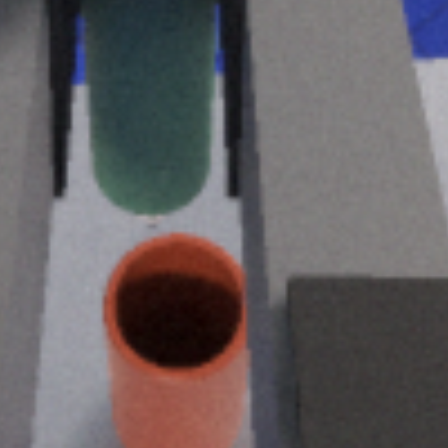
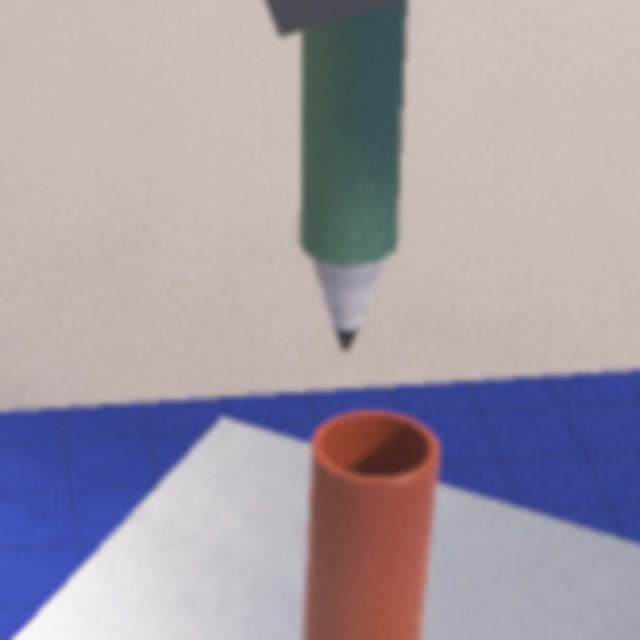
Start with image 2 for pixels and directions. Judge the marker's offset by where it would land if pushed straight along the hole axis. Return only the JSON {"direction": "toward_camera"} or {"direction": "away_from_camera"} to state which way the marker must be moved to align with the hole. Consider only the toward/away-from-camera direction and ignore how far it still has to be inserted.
{"direction": "away_from_camera"}
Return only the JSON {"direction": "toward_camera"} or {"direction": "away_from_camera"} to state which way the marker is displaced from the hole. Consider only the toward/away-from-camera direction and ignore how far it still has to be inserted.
{"direction": "toward_camera"}
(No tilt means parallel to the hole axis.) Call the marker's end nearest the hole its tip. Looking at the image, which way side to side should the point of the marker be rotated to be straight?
Left
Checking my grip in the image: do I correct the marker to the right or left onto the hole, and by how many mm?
Right, 4.9 mm
